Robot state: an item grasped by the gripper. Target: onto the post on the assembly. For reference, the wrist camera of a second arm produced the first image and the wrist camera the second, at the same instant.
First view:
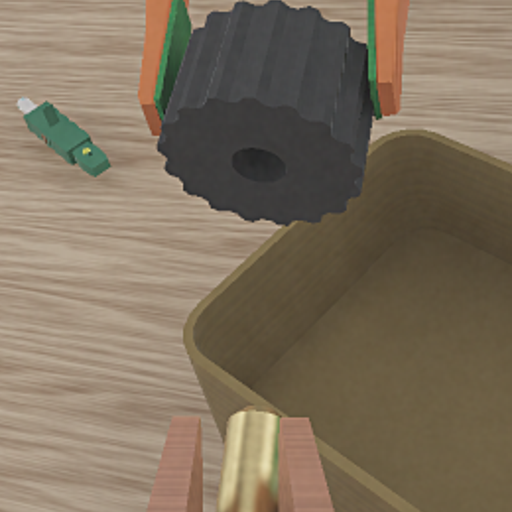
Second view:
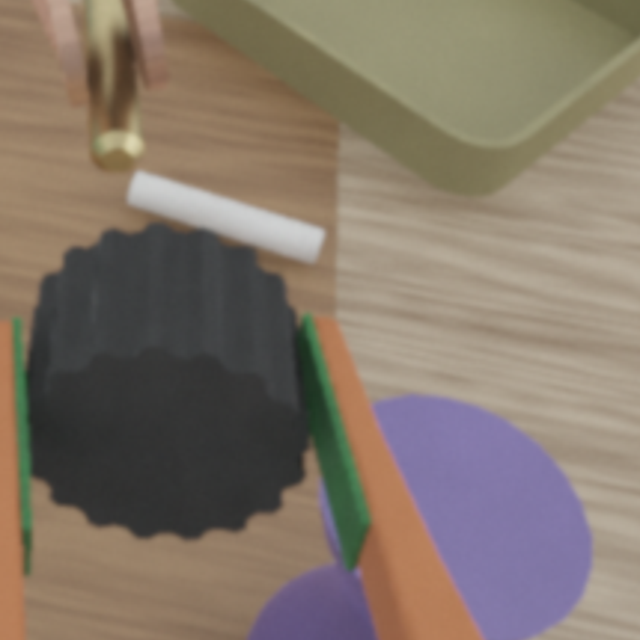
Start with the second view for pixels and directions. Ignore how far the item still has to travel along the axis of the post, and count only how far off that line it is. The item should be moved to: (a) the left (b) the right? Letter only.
a
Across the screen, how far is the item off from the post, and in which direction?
3.4 mm to the right
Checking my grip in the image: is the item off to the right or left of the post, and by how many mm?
Right, 3.4 mm
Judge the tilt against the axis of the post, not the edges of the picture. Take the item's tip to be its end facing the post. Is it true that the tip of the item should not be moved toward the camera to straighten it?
No
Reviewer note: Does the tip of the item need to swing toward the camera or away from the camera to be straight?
The tip needs to swing 3° toward the camera.
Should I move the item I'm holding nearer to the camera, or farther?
I should move it farther.
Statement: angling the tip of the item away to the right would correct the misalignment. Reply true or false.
false
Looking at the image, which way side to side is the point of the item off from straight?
Right
